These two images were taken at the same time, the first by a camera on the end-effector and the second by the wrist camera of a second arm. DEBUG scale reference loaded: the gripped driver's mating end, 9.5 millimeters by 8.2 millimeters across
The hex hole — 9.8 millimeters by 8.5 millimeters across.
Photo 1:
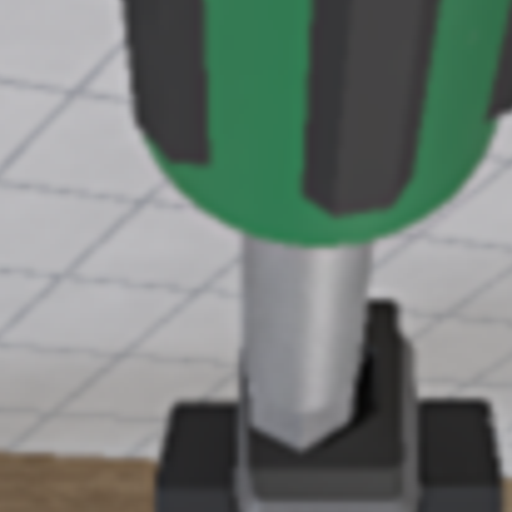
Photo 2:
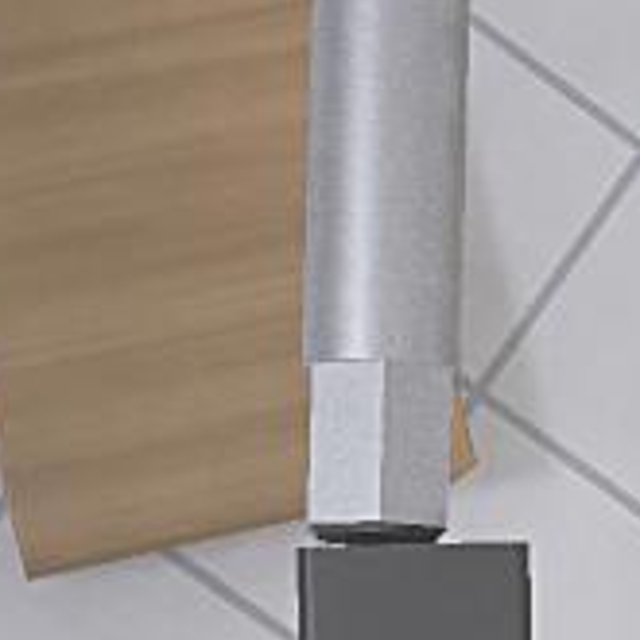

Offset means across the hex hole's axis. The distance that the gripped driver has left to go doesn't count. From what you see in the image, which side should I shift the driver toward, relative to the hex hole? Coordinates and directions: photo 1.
The right
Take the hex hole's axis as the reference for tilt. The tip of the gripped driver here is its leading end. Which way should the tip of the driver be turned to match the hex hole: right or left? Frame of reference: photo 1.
Right
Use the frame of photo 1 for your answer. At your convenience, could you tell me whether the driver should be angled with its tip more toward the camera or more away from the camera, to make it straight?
Away
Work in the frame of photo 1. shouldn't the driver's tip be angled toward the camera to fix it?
no
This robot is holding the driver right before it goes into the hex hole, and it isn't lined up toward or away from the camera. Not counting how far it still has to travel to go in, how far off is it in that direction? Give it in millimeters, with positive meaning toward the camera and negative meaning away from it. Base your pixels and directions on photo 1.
+1 mm
